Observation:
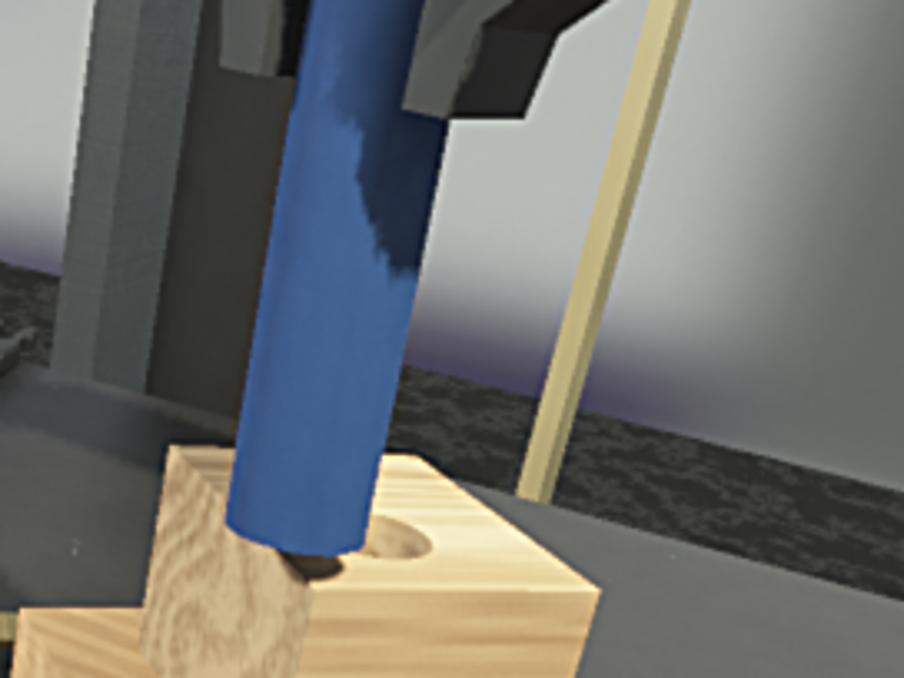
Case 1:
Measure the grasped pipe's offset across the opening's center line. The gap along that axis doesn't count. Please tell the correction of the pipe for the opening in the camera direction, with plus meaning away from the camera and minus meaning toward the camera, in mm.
+20.5 mm

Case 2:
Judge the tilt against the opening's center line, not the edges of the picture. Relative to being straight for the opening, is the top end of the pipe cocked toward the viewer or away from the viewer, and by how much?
Away from the viewer, 3°

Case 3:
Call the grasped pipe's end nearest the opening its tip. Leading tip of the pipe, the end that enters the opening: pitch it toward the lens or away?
Away

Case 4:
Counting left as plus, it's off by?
10.8 mm

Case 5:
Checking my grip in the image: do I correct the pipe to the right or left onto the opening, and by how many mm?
Right, 10.8 mm

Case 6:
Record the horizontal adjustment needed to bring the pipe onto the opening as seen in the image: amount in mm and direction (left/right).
10.8 mm right
